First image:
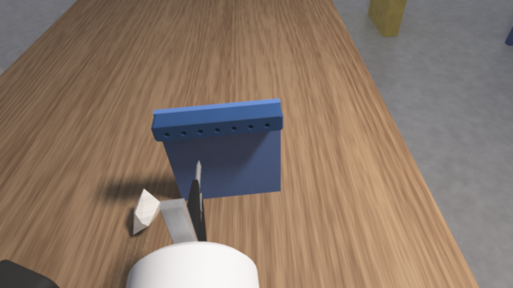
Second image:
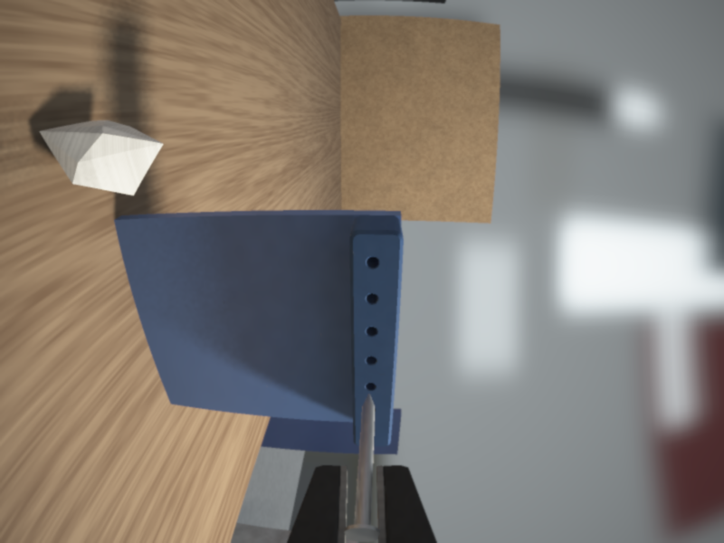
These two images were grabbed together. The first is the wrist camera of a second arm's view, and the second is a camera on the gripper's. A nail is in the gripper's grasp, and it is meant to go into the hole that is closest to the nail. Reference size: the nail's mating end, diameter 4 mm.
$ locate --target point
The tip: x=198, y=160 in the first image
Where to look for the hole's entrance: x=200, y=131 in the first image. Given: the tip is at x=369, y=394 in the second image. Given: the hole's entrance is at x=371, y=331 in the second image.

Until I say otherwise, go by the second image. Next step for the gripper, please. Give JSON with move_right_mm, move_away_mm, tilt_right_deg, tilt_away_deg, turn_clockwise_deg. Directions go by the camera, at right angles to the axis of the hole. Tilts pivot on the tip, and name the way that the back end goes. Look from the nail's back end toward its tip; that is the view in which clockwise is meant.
{"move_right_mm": 0.1, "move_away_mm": -0.2, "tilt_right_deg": 0, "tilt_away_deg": 0, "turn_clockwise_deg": 0}
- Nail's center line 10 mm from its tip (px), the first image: x=198, y=169
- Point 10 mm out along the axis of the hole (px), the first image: x=200, y=139
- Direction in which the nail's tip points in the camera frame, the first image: [-0.09, -0.69, 0.72]
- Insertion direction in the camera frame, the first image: [-0.09, -0.68, 0.73]
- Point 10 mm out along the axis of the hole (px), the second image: x=371, y=346
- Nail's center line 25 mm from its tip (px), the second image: x=366, y=455
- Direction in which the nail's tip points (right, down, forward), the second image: [0.05, -0.44, 0.90]
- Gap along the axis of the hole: 0.036 m
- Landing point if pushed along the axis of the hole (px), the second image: x=371, y=332
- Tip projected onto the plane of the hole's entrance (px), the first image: x=200, y=132
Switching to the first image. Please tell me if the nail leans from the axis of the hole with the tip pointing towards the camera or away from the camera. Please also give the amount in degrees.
0°
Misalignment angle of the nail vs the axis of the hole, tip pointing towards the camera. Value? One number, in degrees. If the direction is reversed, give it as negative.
0
